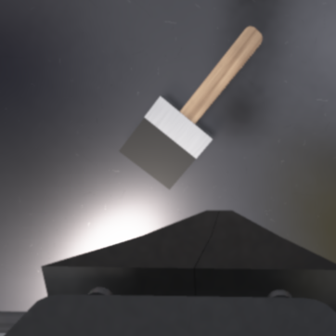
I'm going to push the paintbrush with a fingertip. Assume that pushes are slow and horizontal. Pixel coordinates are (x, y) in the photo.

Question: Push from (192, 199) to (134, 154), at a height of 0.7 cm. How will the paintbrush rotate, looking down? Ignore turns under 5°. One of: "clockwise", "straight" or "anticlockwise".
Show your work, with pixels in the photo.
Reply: In the photo, it goes mostly left.
The center of mass is at (184, 122).
The push's line passes below the center of mass.
Pushing left, below the center of mass, turns it clockwise.
Answer: clockwise
